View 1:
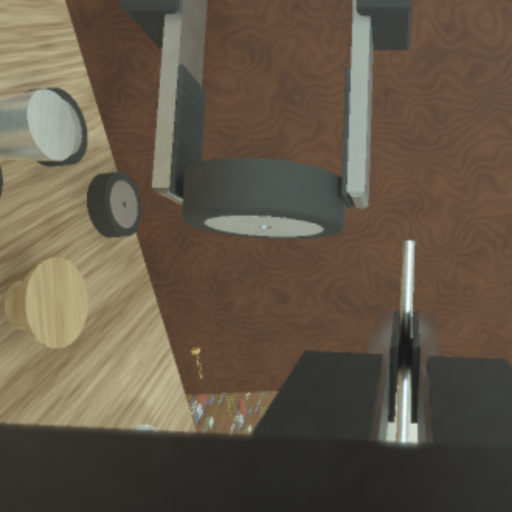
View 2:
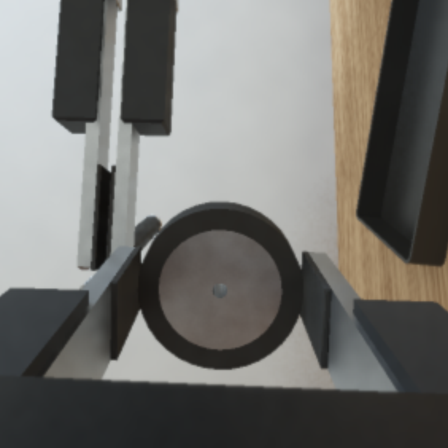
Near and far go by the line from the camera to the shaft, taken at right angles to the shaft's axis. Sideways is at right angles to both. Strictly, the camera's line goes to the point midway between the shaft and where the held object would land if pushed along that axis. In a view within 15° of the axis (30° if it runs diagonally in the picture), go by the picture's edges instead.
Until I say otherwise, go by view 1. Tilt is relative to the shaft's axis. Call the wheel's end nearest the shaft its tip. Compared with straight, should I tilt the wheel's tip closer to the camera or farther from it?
Farther from the camera.

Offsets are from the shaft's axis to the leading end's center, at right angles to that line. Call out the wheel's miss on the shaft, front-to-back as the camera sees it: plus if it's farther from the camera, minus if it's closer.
-1 mm

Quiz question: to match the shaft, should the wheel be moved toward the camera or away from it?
Away from it

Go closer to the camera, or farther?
Farther.

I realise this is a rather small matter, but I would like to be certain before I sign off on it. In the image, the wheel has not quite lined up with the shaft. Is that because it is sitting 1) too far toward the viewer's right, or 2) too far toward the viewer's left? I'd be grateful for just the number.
2

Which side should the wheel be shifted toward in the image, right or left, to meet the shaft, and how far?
Right, 39 mm
